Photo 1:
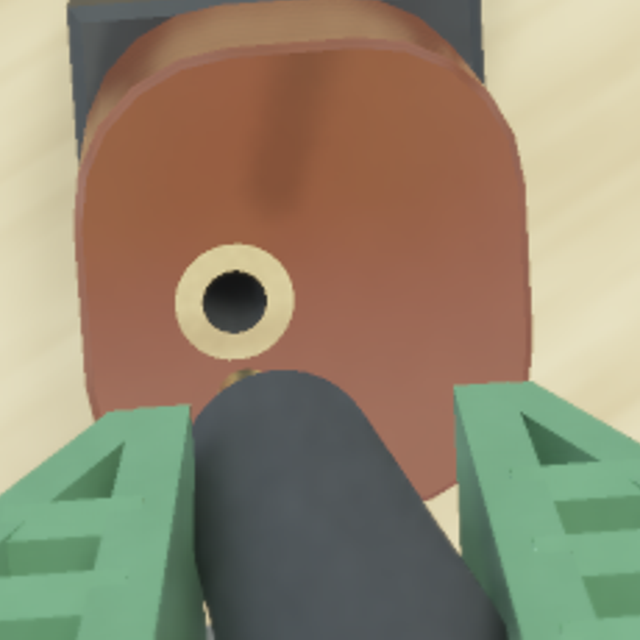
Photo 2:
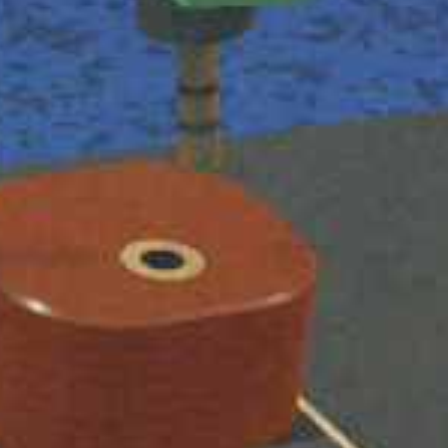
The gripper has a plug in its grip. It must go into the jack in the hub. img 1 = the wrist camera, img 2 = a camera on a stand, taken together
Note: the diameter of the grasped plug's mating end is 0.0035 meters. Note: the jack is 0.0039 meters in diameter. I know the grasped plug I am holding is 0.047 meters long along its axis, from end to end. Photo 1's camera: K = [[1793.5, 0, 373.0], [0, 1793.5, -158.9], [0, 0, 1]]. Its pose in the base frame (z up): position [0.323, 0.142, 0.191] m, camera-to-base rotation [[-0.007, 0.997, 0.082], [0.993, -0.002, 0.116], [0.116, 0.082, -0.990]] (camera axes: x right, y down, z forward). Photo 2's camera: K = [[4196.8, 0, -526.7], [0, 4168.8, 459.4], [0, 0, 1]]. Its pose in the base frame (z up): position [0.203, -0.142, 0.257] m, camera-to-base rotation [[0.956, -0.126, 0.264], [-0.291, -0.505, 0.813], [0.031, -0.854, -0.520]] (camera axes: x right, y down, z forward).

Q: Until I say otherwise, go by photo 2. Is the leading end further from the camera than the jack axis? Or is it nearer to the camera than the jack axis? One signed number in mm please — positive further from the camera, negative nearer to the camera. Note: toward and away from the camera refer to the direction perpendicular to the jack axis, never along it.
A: 1.5
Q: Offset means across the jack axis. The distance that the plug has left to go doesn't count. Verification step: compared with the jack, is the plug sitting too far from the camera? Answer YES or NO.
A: YES
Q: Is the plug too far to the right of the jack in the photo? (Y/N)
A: Y
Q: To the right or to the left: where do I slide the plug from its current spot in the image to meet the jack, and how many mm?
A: To the left, 2.2 mm
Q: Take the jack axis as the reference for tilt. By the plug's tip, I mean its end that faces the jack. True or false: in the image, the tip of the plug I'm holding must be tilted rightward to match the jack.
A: False
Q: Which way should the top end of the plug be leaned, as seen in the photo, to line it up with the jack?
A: Right
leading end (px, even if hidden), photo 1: (245, 398)
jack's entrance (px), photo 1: (234, 301)
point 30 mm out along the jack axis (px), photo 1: (261, 529)
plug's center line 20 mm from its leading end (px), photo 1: (296, 511)
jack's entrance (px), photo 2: (162, 260)
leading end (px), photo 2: (200, 169)
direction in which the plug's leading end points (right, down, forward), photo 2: [0.11, 0.86, 0.49]
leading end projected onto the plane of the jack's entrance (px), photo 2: (188, 255)
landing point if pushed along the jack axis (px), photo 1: (239, 344)
